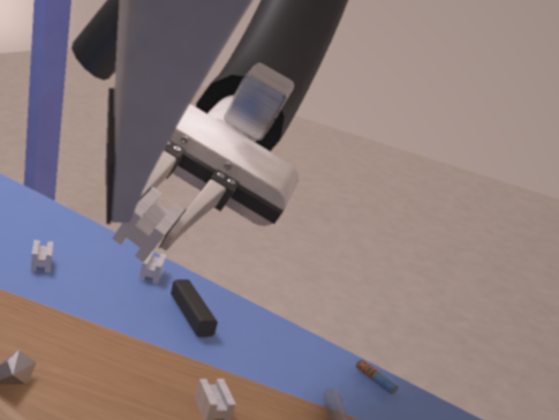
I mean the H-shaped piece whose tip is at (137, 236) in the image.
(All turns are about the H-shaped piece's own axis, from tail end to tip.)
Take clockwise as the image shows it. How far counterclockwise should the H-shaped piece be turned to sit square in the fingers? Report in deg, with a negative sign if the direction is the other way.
+7
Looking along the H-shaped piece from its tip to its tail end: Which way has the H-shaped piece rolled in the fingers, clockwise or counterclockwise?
clockwise
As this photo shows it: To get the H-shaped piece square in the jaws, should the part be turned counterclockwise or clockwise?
counterclockwise
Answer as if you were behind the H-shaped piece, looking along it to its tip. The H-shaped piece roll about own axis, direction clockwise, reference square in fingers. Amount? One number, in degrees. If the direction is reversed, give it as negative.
-7
